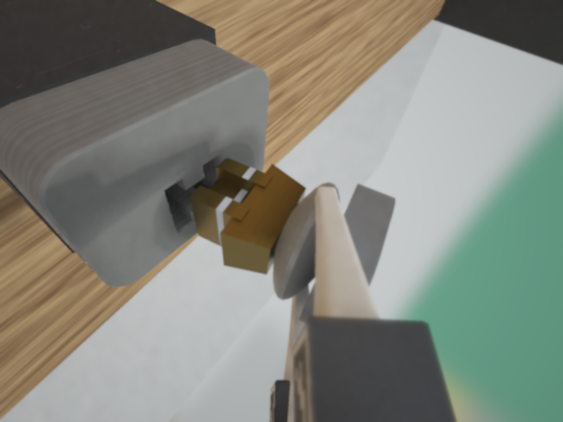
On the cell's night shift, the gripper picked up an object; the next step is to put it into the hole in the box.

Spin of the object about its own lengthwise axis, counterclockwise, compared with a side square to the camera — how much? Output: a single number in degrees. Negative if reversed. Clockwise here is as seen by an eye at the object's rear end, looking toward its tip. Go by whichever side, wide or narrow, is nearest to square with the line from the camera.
-34
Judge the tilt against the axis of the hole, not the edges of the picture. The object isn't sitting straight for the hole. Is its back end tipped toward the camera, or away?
Away
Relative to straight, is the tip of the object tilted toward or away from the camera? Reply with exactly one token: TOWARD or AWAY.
TOWARD
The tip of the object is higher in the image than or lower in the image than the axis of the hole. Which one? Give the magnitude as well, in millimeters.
Higher, 2.1 mm
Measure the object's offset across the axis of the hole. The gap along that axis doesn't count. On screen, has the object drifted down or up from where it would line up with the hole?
Up
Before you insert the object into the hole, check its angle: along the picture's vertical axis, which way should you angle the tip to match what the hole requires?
Up
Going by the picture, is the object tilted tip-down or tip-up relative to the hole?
tip-down
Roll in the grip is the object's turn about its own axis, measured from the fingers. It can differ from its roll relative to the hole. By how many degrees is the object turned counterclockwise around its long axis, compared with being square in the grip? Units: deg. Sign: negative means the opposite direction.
0
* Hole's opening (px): (198, 195)
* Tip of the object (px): (210, 196)
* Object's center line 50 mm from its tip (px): (354, 260)
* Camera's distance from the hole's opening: 10.2 cm
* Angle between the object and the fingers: 65 degrees
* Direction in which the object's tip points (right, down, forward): [-0.90, -0.39, 0.19]
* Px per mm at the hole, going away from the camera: 1.7
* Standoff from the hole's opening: 3.3 mm
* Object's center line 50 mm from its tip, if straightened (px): (337, 290)
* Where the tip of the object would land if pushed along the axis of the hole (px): (203, 191)
